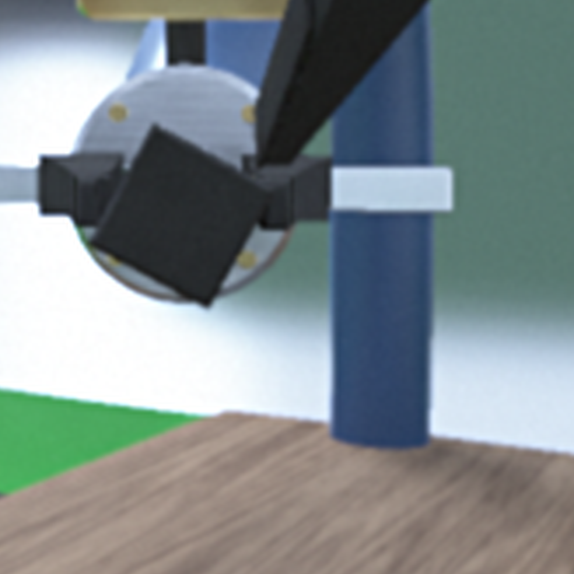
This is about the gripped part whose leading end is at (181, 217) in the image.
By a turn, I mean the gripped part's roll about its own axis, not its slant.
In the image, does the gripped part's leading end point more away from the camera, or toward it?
toward
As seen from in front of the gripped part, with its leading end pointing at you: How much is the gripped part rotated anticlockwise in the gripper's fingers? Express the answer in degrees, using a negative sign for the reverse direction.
-28
